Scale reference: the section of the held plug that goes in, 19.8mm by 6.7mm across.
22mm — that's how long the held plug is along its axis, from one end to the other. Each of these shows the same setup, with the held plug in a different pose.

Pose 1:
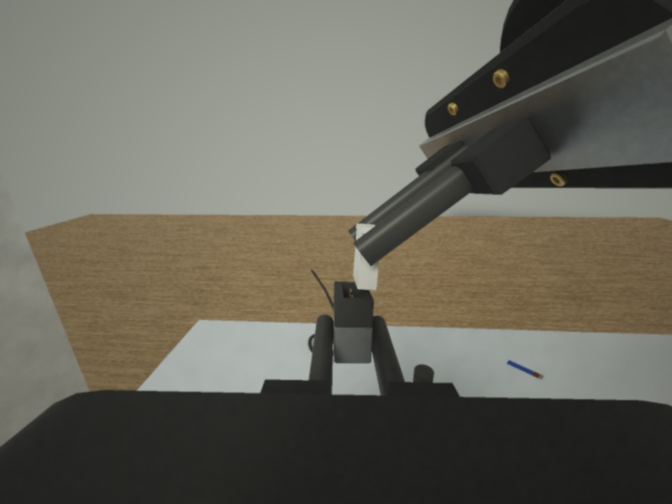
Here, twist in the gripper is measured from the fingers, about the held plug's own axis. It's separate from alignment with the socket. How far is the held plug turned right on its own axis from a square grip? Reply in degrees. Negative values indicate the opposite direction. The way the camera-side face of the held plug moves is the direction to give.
0
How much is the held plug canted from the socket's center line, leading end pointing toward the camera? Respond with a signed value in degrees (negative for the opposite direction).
0
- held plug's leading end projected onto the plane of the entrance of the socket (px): [363, 290]

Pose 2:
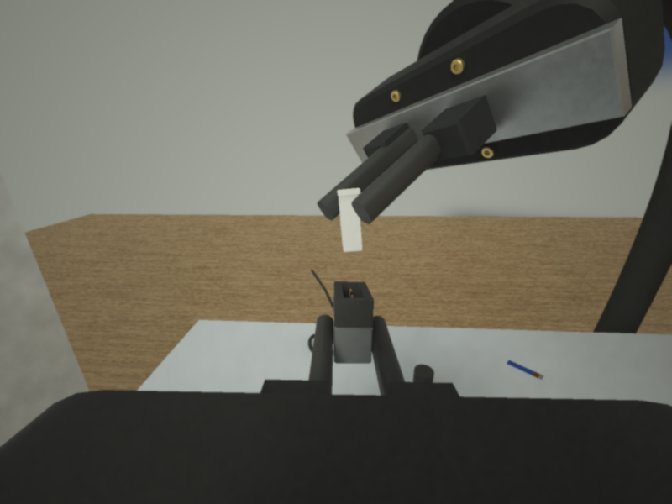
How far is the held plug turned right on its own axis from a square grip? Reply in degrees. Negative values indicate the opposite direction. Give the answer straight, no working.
-29
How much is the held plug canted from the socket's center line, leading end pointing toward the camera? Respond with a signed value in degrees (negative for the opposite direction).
-3
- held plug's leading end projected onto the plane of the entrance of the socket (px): [350, 287]

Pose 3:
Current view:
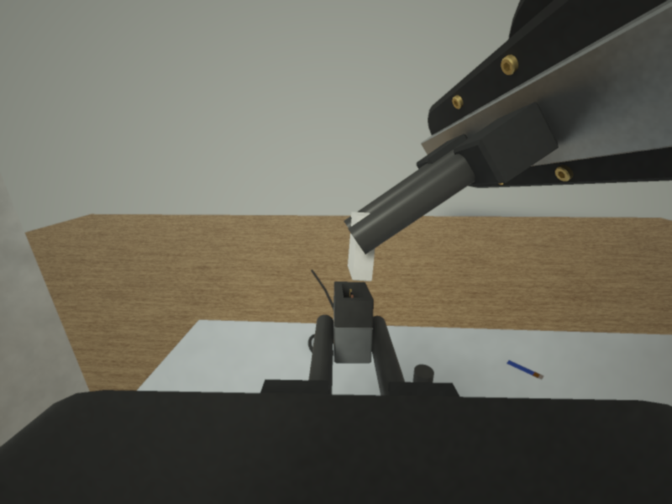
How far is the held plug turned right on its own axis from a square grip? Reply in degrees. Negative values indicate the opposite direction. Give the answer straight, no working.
1
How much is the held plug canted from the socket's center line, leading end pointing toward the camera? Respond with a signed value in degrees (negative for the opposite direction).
-2
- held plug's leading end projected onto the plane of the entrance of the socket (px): [358, 292]
